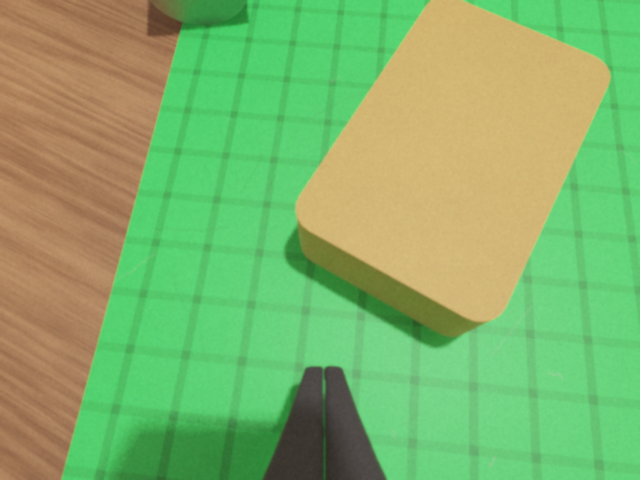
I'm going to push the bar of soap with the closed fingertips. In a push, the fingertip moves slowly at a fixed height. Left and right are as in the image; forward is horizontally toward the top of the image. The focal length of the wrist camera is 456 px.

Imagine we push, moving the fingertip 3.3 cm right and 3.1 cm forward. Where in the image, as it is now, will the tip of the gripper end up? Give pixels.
(446, 254)

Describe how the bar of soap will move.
It slides, and turns counterclockwise by about 10° (seen from above).
